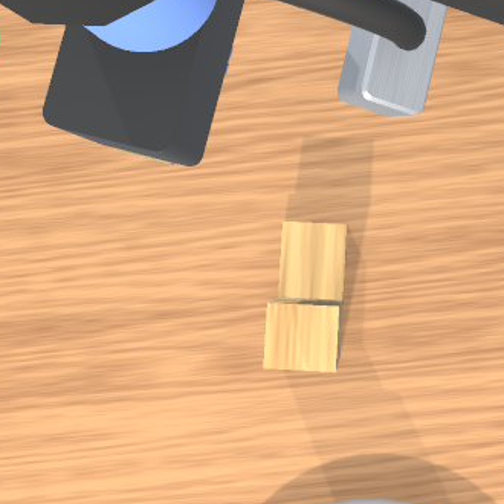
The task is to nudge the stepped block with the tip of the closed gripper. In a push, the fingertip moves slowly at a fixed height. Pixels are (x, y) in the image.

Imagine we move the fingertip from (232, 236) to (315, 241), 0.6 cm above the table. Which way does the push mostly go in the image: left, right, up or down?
right

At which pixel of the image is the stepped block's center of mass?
(307, 317)

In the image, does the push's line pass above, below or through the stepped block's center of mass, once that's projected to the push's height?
Above it

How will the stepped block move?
It slides, and turns clockwise by about 30° (seen from above).
